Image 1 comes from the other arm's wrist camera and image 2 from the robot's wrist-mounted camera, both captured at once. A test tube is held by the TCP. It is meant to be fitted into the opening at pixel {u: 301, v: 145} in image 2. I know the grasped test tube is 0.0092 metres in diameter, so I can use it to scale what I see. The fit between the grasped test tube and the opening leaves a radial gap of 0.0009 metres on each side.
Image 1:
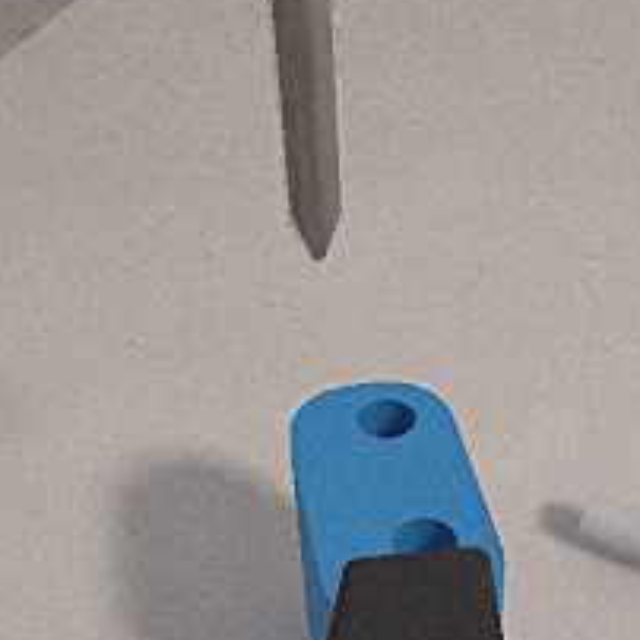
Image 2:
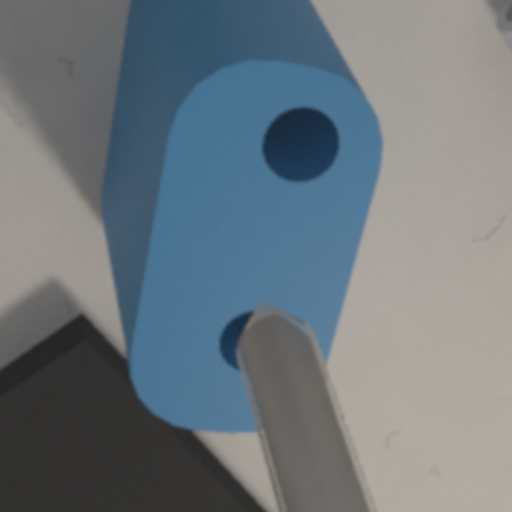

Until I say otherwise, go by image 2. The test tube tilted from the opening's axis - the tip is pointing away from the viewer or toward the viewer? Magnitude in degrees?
1° toward
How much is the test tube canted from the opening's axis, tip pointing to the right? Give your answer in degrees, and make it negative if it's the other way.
1
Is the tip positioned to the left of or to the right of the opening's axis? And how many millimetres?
11.9 mm left
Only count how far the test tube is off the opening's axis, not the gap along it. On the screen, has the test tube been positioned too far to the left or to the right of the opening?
It has been positioned too far to the left.
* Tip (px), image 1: [318, 260]
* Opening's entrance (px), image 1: [386, 418]
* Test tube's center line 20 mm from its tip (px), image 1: [311, 145]
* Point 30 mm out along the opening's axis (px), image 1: [382, 281]
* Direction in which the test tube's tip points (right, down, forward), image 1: [0.01, 0.69, 0.72]
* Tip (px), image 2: [265, 311]
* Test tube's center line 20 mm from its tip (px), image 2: [296, 410]
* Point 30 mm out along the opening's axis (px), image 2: [347, 247]
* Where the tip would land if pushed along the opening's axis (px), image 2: [216, 167]
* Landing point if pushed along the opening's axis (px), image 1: [332, 445]
